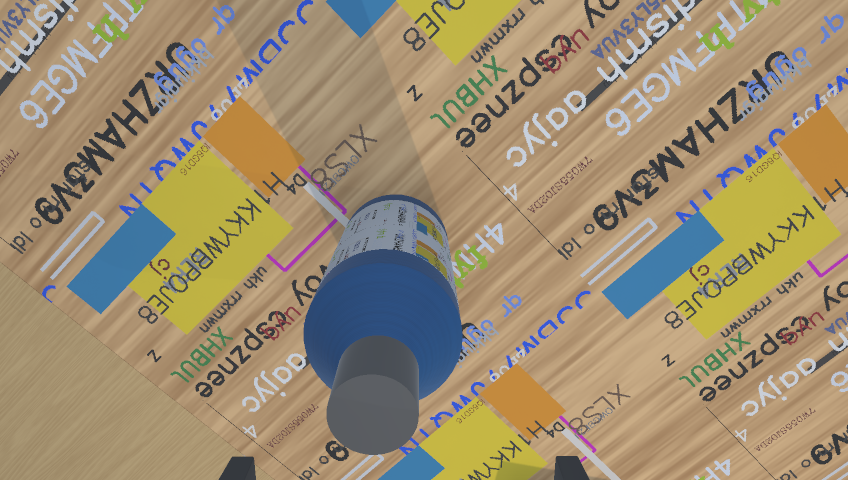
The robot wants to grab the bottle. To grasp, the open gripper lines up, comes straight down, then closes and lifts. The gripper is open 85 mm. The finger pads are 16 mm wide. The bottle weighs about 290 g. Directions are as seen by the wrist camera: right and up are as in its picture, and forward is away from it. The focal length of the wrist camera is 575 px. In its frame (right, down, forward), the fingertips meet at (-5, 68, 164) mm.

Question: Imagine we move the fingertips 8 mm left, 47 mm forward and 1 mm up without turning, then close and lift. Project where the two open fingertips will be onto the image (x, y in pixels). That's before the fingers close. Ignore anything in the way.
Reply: (271, 424) and (503, 423)

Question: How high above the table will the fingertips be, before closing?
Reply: 141 mm

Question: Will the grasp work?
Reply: No
